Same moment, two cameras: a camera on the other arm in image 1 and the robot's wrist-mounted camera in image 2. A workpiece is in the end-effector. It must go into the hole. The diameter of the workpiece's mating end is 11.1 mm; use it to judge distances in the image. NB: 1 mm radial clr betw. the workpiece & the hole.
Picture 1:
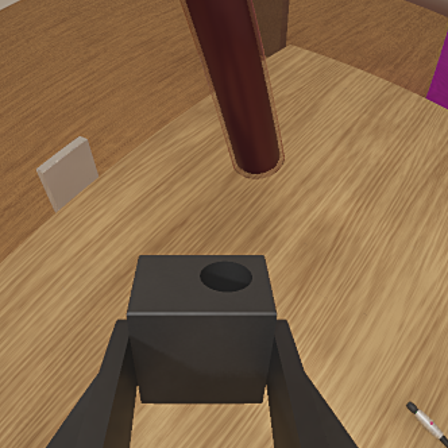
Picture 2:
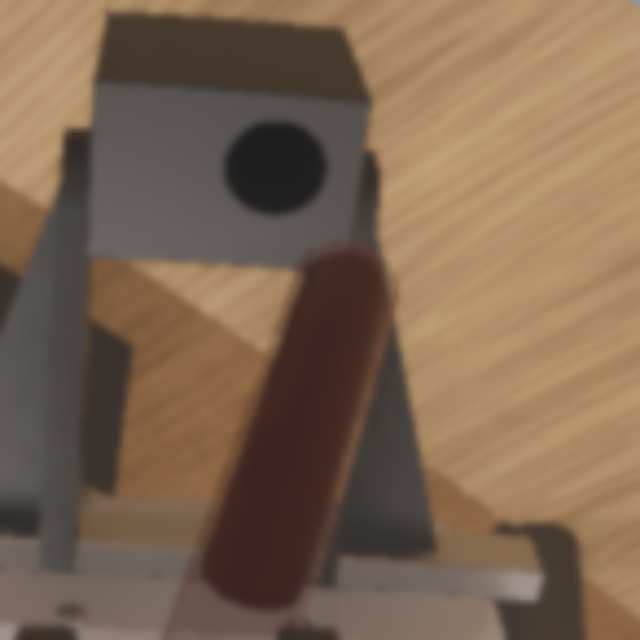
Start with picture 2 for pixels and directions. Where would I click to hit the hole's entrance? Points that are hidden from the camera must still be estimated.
[275, 168]
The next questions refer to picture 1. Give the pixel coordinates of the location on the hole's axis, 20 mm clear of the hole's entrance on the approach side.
[229, 202]
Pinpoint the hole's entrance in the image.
[226, 275]
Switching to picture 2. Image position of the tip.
[349, 276]
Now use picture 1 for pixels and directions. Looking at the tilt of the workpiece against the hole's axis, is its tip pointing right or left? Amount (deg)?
Right, 13.4 deg
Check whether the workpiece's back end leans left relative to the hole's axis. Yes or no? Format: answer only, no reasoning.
Yes
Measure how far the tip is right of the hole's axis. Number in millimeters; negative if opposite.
+6.1
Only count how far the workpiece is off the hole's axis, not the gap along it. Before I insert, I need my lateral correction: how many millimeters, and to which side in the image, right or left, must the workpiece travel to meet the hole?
6.1 mm, left
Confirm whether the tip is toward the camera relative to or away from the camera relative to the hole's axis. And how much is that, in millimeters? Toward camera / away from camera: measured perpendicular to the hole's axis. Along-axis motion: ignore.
Away, 0.7 mm
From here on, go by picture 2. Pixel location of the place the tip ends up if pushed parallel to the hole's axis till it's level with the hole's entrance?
[324, 172]
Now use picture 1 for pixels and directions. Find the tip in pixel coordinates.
[259, 163]
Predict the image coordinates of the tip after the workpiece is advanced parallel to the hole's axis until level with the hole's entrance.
[250, 275]
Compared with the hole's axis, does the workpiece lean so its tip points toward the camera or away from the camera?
Away
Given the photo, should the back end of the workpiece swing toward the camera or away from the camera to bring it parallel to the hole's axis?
Away
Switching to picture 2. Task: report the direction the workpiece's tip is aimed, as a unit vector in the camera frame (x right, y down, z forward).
[0.29, -0.82, 0.49]
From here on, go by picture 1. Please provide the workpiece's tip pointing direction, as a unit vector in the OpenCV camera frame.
[0.27, 0.48, 0.84]
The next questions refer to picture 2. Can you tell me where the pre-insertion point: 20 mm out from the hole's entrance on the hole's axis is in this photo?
[285, 234]
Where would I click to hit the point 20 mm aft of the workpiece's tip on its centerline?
[304, 415]
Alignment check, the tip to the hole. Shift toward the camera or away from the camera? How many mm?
Toward, 1.8 mm
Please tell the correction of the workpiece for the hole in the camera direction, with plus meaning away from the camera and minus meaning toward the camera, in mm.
-1.8 mm
